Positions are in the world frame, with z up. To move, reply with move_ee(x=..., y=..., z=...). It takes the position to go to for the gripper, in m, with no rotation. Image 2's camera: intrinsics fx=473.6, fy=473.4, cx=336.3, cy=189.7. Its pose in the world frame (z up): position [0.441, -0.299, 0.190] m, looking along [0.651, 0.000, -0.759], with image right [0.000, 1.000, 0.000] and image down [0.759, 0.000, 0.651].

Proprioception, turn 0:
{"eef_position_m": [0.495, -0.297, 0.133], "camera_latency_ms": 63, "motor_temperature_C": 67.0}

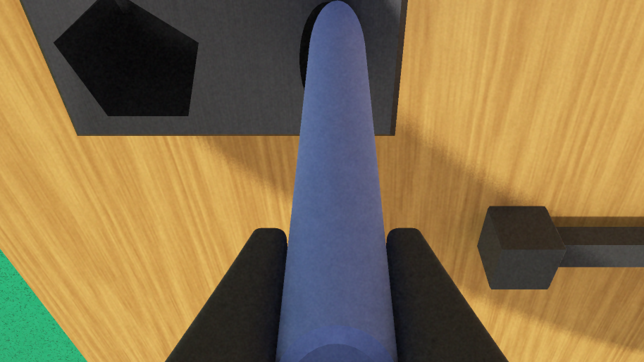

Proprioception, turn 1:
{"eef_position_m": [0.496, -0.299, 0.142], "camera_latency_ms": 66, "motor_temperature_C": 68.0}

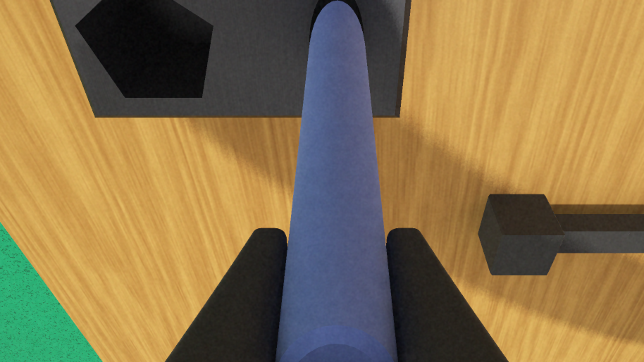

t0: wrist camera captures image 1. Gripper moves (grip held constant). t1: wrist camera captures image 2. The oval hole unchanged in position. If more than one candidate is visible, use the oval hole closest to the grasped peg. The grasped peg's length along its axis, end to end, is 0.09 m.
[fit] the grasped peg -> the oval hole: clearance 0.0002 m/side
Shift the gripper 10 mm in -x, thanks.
move_ee(x=0.486, y=-0.299, z=0.142)
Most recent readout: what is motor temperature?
68.0 C
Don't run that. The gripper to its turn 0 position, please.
move_ee(x=0.495, y=-0.297, z=0.133)
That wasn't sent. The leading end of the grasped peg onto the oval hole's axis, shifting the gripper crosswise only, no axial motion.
move_ee(x=0.496, y=-0.299, z=0.142)
